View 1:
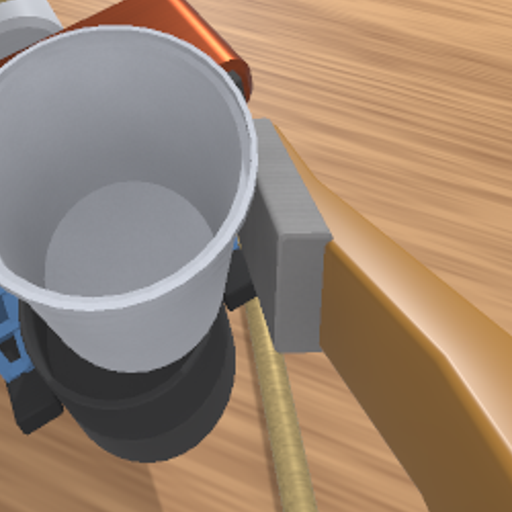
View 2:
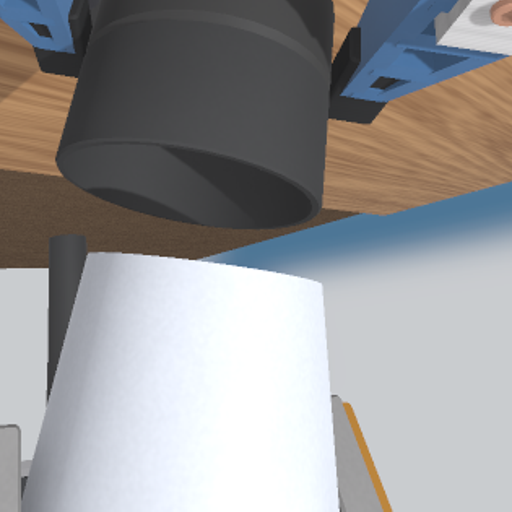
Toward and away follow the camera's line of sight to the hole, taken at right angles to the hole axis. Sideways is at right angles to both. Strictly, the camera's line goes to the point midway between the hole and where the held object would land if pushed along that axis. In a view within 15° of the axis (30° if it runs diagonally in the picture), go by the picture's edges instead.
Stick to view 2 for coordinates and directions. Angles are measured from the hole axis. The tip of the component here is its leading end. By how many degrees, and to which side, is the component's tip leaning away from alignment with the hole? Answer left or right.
3.4 degrees, left

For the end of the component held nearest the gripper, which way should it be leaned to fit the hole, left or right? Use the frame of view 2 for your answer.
left

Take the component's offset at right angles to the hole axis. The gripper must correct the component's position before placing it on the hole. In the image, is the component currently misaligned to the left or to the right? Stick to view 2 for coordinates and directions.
To the right

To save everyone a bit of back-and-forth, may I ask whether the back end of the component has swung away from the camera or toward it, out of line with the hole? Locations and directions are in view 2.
Away

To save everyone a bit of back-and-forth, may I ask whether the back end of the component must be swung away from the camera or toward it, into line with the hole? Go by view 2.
Toward

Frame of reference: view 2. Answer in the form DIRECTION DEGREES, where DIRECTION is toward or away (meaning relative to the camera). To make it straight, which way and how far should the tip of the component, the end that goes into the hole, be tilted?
away 4.5

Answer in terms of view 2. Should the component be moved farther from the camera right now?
No

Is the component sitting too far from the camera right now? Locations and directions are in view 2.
Yes
